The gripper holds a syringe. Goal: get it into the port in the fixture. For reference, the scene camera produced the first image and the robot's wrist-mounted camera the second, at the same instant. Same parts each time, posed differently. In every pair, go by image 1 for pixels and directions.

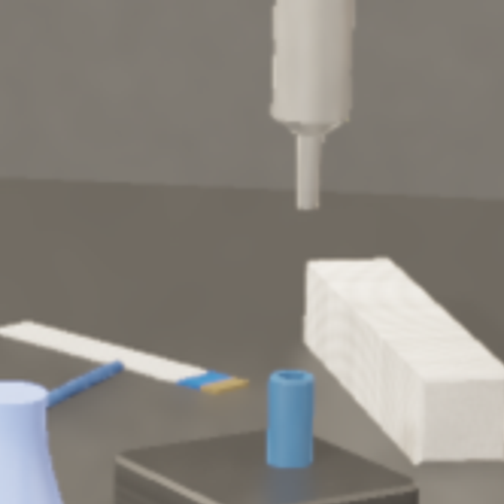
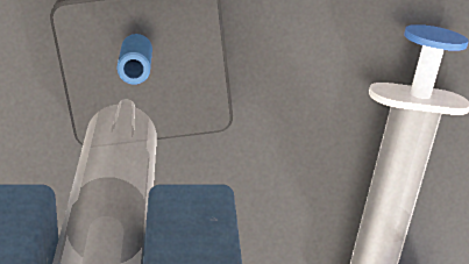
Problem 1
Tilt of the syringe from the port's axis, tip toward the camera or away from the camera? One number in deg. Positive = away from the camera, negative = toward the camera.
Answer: 0
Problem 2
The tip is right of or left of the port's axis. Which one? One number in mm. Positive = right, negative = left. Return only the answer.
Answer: 1.5

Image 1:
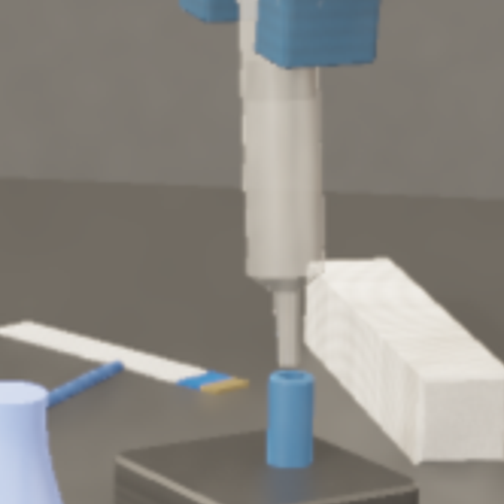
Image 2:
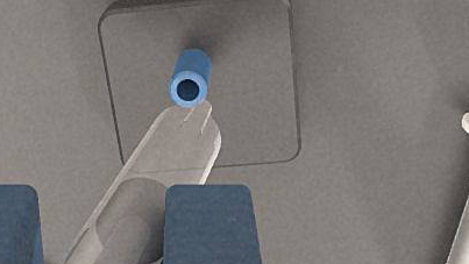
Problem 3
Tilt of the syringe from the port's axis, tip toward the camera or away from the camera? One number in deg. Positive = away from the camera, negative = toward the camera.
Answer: -7
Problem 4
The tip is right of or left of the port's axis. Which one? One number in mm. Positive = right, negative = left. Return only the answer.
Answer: -0.6

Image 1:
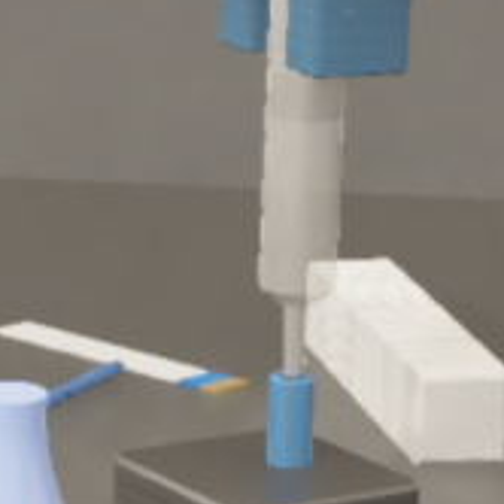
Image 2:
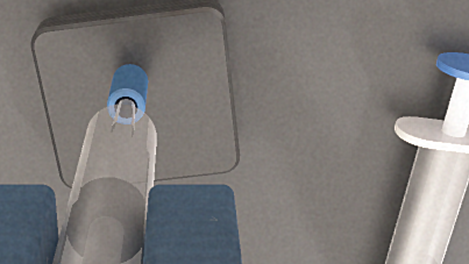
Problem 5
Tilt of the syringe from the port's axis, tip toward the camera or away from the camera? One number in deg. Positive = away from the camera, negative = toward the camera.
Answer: 0
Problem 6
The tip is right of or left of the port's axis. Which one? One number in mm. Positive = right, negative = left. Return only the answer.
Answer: 0.2

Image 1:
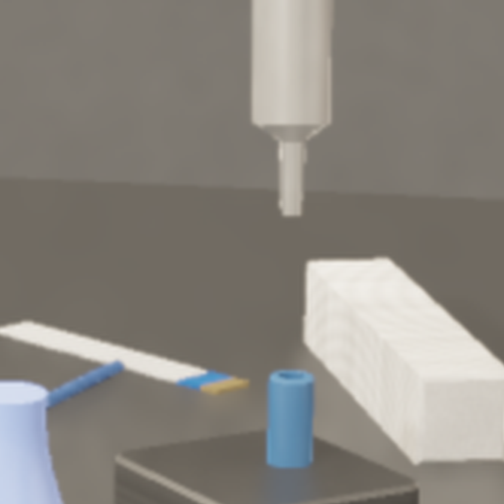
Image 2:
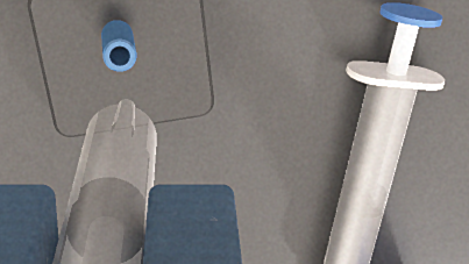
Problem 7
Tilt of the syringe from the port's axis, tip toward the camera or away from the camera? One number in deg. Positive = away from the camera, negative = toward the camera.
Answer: -6
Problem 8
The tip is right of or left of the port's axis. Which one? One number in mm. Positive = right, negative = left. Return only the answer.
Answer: -0.9

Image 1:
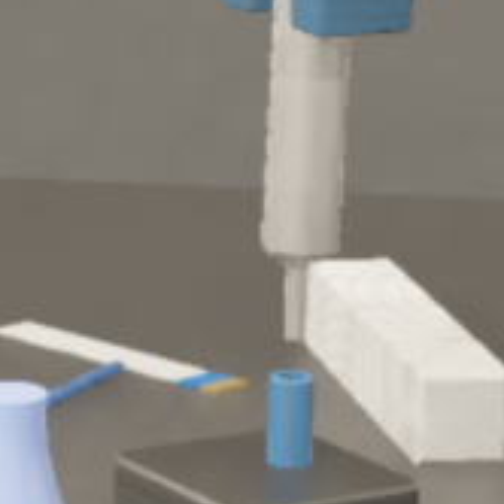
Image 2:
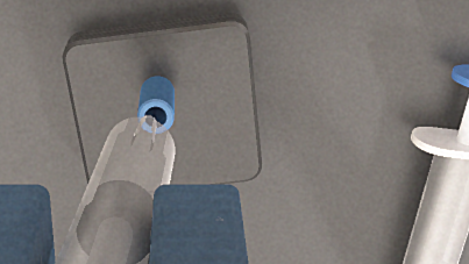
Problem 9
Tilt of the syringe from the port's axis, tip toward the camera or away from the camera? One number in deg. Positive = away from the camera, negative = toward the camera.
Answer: -4
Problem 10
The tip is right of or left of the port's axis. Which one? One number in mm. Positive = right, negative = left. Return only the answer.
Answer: 0.2

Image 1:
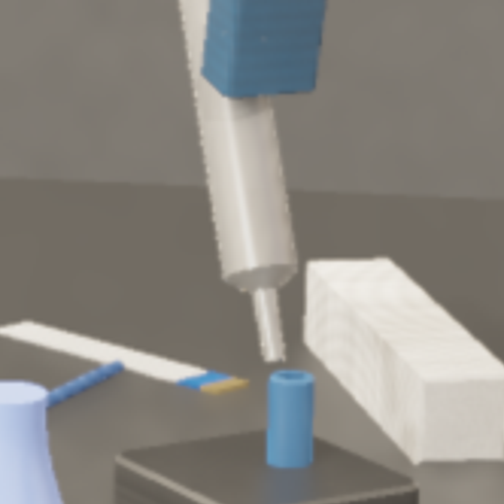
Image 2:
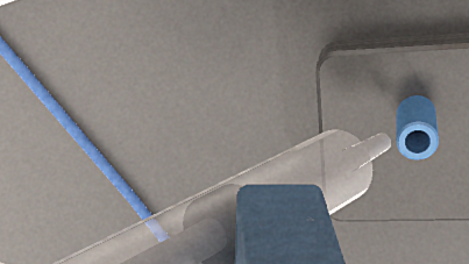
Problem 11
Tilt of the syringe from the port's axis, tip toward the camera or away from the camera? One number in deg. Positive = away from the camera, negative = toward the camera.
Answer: -26
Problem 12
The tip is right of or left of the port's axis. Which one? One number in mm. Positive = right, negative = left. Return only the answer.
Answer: -2.8
